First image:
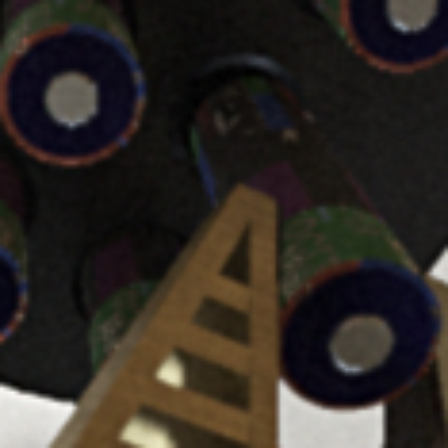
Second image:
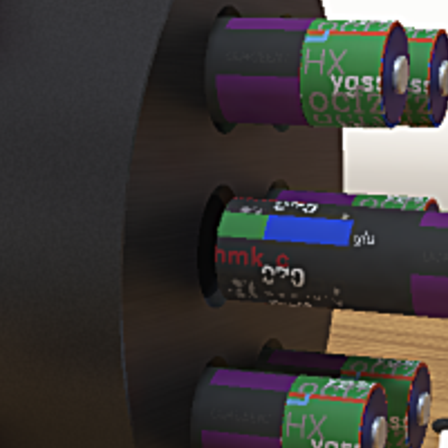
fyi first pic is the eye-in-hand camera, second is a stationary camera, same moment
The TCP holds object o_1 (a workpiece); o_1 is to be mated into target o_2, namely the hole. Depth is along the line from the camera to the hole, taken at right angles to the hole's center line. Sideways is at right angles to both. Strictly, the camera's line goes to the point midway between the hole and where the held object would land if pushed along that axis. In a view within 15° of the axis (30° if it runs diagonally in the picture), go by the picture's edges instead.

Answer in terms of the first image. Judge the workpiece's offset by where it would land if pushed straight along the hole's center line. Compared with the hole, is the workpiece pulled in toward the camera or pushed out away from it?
Pushed out
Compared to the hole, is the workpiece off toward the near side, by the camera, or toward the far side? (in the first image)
Toward the far side, 1 mm.
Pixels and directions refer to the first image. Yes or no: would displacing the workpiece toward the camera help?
Yes
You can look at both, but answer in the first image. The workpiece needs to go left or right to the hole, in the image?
Left
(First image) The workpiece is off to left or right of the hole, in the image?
Right
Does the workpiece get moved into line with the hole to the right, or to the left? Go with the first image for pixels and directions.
left
